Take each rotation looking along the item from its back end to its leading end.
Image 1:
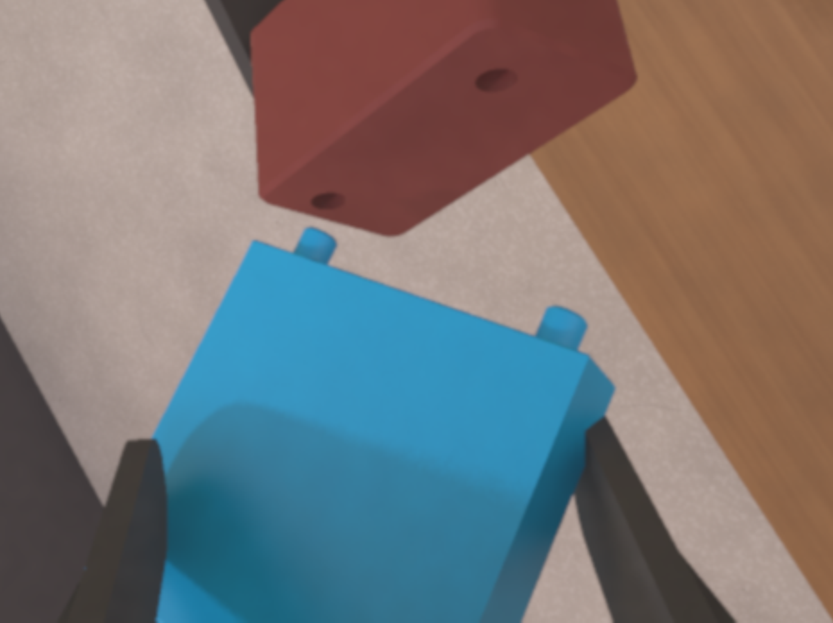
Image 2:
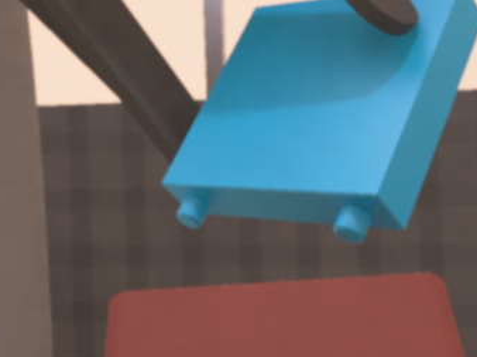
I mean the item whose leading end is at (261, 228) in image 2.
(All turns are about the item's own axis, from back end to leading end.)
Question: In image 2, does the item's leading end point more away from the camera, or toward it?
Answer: Toward

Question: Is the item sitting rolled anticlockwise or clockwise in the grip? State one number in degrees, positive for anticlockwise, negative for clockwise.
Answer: 28

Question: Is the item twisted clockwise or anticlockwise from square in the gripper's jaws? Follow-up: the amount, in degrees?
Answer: Anticlockwise, 28°
